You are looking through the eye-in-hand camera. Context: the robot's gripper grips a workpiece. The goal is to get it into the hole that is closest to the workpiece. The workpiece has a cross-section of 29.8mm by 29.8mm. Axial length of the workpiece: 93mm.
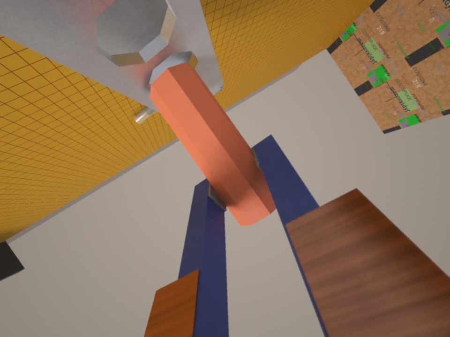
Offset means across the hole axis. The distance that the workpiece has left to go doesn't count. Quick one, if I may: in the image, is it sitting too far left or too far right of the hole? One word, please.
left

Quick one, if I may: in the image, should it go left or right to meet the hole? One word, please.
right

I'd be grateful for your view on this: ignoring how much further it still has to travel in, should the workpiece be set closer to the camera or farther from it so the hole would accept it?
closer
